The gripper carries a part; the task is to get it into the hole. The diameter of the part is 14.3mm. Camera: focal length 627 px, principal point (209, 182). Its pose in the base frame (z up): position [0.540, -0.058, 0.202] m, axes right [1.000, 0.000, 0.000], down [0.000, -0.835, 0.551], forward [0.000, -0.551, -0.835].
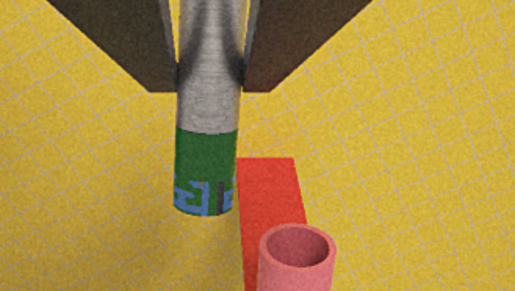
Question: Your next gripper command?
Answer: Swing the part's rear end 2.0° to the left and 11.9° nearer to the camera, pivoting on its leading end. Move the part 22.9 mm to the right and 4.0 mm nearer to the camera. Then push it straight in.
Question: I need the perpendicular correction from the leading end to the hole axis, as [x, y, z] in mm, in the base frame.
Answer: [22.5, 0.0, 5.8]
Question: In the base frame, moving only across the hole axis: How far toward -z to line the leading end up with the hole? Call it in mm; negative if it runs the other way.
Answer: -5.8
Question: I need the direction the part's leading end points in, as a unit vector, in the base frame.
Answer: [-0.05, -0.98, 0.20]
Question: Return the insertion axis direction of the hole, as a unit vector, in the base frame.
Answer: [0.00, -1.00, 0.00]
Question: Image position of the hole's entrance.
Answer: (297, 246)
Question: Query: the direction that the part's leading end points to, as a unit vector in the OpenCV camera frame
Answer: [-0.05, 0.93, 0.37]
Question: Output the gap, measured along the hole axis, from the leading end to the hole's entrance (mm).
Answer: 7.8 mm
